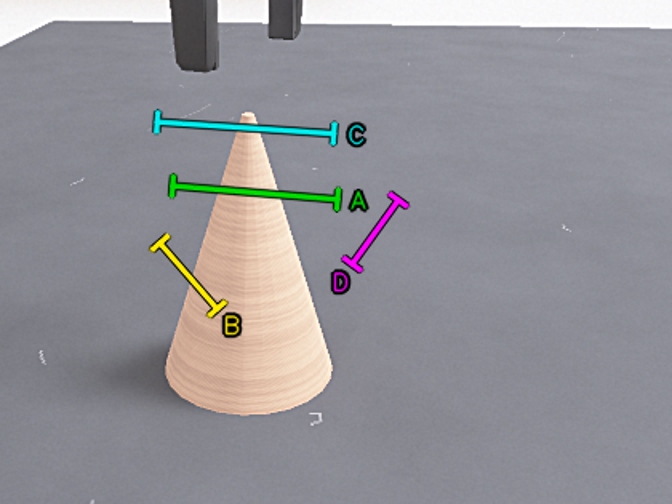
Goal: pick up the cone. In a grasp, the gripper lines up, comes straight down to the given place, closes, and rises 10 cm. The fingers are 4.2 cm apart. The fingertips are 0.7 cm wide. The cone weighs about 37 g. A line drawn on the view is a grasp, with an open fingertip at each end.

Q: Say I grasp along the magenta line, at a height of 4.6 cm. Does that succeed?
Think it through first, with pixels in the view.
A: Open fingertips: [352, 264] and [398, 200]
Way in: clear.
Between the pads: nothing. They close 2.1 cm to the side of it.
Answer: No
